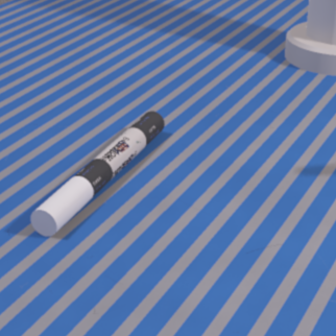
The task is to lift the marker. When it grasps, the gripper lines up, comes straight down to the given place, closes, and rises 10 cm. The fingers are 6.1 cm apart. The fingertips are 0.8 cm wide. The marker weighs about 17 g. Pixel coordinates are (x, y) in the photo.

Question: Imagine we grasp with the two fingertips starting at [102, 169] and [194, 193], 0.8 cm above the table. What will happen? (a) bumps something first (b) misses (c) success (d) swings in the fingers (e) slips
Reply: a
